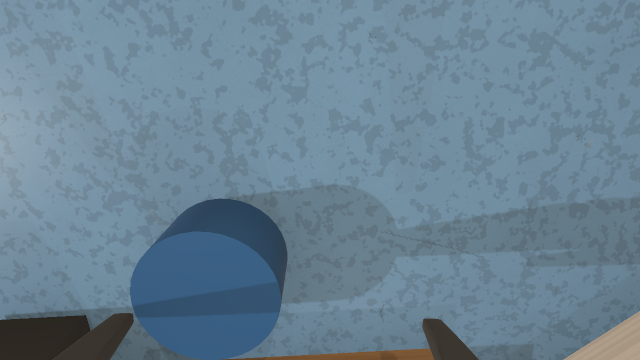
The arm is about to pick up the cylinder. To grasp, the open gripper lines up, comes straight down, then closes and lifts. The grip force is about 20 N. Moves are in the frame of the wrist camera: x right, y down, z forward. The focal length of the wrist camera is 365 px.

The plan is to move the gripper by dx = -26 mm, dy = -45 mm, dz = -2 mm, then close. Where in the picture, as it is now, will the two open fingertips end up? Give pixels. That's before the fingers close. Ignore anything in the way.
[50, 182] and [344, 189]

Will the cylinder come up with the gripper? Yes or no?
No

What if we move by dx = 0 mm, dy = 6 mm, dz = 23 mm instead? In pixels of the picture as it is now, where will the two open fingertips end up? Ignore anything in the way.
[163, 312] and [406, 316]
